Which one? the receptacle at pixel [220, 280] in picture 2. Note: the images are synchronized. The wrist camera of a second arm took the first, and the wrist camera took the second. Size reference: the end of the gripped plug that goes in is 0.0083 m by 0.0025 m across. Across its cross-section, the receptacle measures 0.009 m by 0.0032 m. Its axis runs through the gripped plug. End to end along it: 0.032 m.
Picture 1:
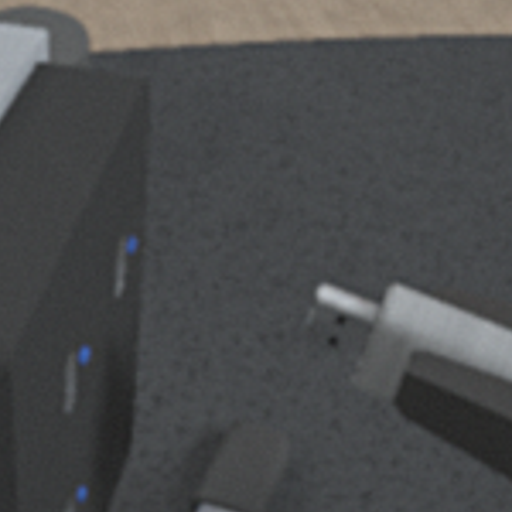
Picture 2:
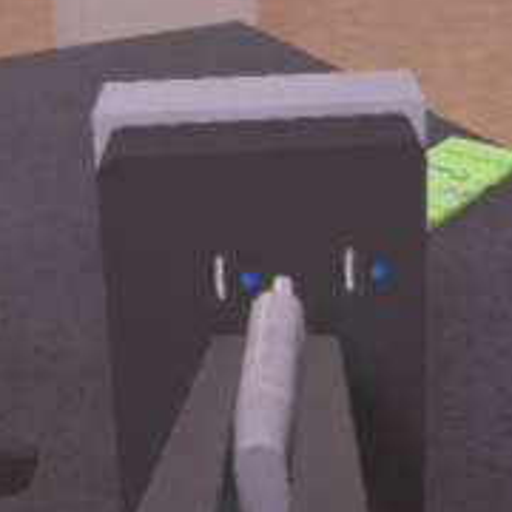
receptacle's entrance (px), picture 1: (70, 381)
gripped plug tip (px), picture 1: (312, 311)
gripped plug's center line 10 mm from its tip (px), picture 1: (395, 345)
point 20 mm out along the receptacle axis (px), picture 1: (241, 421)
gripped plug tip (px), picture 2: (284, 302)
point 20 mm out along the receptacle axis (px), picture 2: (218, 351)
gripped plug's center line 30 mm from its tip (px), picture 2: (265, 474)
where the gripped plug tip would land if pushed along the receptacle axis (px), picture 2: (277, 220)
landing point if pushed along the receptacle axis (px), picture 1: (95, 265)
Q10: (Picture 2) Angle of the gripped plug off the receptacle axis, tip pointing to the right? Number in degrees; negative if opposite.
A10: 7
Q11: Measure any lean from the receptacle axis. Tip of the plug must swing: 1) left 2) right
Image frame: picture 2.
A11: 1
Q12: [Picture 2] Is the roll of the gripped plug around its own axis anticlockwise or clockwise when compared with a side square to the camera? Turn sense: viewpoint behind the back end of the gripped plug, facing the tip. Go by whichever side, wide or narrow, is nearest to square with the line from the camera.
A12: anticlockwise
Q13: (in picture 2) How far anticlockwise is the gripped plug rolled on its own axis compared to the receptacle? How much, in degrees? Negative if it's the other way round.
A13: 4
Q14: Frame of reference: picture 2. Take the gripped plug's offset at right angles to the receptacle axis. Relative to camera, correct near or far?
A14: Far
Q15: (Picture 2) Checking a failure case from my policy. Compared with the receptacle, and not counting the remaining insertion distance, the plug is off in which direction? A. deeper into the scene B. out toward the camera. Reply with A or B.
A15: B
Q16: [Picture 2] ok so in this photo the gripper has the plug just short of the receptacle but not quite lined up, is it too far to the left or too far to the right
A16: too far to the right
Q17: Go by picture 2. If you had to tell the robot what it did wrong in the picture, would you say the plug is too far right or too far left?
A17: I'd say it's too far right.
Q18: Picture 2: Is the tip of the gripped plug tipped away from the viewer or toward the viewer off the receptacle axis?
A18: toward
